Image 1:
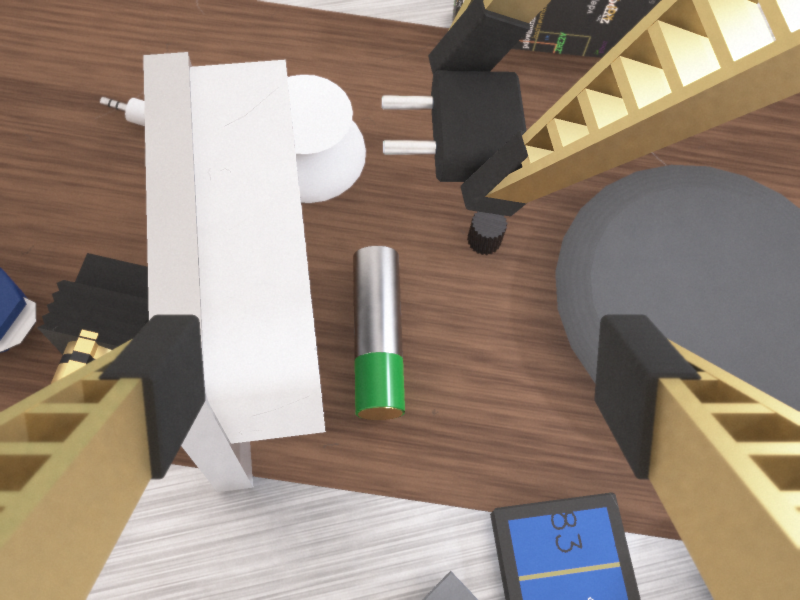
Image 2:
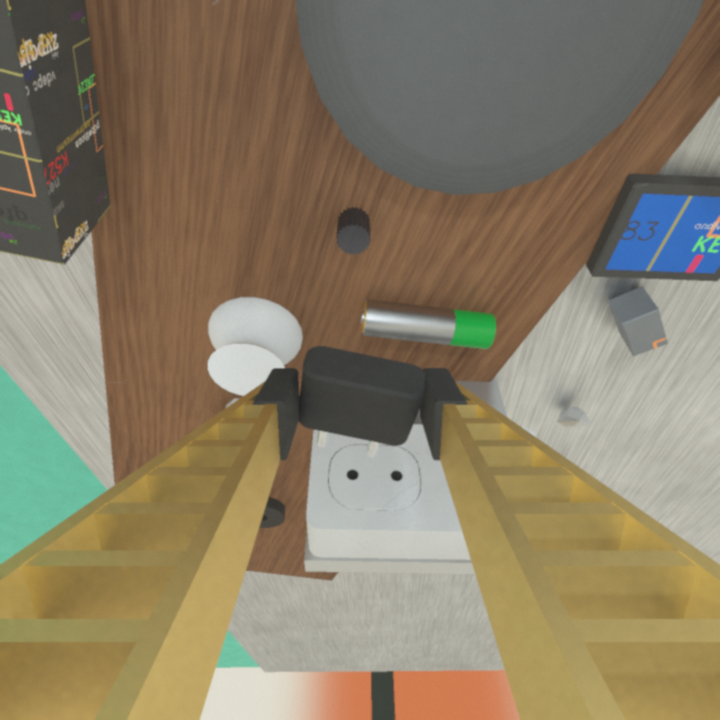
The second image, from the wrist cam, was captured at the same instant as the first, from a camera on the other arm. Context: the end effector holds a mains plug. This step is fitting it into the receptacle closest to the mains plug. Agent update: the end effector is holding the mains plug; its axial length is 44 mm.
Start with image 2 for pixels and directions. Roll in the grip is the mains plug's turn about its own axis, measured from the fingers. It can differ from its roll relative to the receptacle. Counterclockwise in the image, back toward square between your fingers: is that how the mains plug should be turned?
Yes
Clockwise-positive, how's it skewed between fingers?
+7°
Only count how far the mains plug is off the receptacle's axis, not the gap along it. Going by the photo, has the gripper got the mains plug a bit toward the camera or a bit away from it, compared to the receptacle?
A bit toward the camera, 6.2 mm.
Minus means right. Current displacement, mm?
12.0 mm
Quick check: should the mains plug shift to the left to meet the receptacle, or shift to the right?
It should shift to the right.
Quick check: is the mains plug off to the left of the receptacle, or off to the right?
It's off to the left.
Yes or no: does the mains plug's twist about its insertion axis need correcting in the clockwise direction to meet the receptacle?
No
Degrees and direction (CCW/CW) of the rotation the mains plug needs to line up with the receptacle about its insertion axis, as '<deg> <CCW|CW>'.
7 CCW
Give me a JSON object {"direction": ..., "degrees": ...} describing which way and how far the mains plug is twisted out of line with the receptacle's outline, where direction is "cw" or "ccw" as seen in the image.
{"direction": "cw", "degrees": 7}
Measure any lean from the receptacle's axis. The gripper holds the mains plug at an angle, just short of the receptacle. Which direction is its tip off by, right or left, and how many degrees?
Left, 7 degrees
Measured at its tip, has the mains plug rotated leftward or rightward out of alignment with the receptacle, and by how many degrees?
Leftward, 7°
